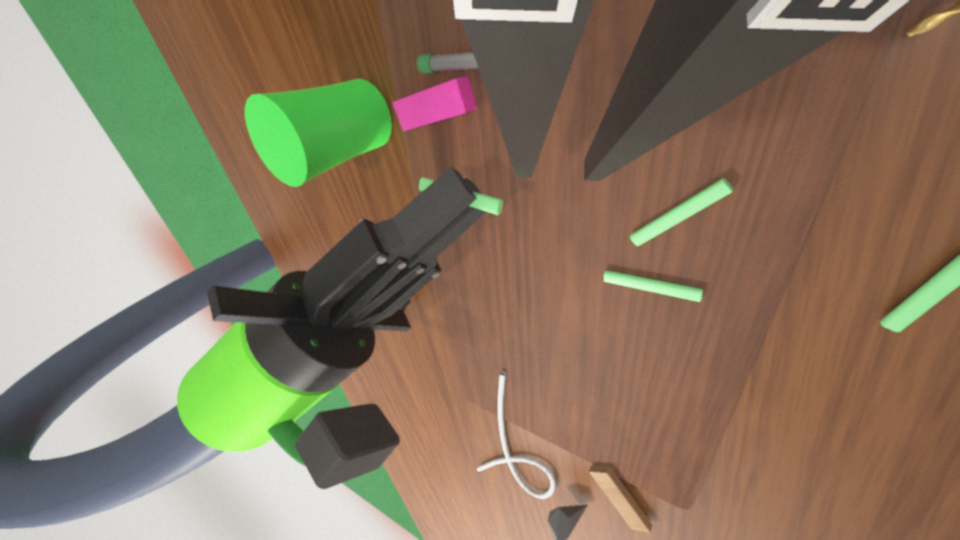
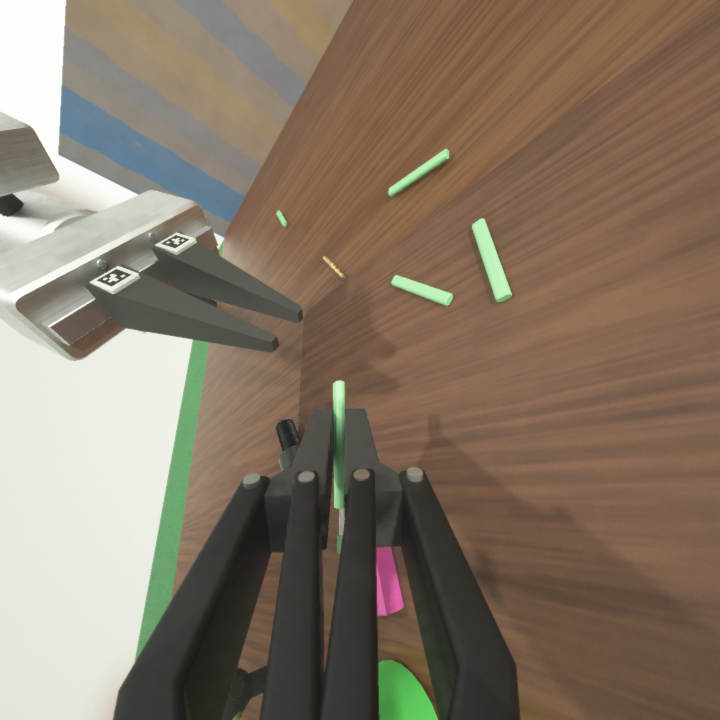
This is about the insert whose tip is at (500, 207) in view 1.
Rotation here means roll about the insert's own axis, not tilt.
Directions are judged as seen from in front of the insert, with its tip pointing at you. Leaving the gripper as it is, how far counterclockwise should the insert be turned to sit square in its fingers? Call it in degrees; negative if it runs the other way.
-18
